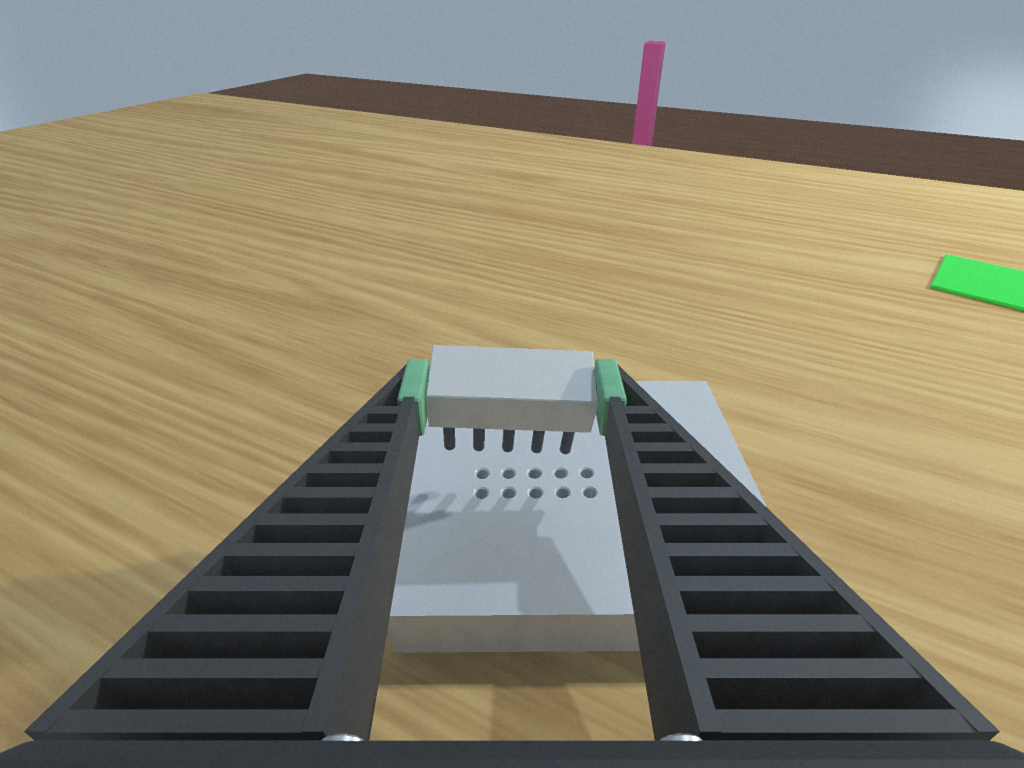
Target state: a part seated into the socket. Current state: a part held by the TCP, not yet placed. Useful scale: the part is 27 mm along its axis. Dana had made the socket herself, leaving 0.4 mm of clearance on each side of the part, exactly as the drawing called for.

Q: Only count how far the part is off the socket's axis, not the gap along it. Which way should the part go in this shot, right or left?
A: It should go right.

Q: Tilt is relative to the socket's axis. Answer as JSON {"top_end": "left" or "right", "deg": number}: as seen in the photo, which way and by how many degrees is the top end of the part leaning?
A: {"top_end": "right", "deg": 3}

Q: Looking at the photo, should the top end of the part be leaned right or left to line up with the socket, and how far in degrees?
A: Left, 3°

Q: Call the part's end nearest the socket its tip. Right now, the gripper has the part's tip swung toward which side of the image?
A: Left

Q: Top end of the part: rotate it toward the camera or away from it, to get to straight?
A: Away

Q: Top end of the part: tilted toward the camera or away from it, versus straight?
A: Toward

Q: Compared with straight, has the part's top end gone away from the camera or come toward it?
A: Toward
